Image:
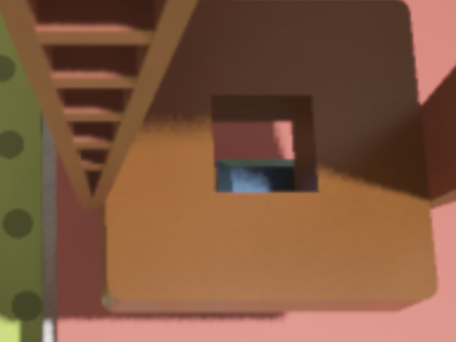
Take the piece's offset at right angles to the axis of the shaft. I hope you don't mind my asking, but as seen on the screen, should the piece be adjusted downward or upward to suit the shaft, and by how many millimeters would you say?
Downward, 5 mm
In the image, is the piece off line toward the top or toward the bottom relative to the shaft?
Toward the top
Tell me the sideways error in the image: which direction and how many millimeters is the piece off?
Left, 4 mm
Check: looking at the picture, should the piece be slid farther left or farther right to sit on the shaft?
Farther right
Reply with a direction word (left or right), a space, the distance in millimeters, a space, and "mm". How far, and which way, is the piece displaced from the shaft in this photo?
left 4 mm
